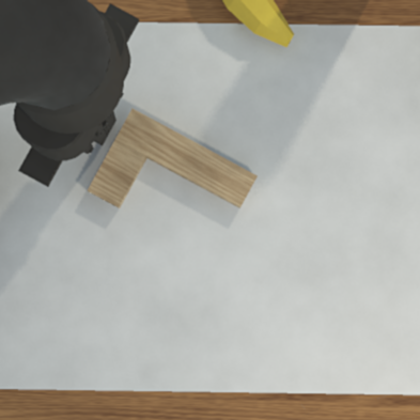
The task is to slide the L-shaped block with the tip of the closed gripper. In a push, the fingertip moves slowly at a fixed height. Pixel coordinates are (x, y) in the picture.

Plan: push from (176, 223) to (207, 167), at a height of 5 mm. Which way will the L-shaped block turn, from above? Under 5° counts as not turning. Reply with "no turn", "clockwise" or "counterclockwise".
counterclockwise
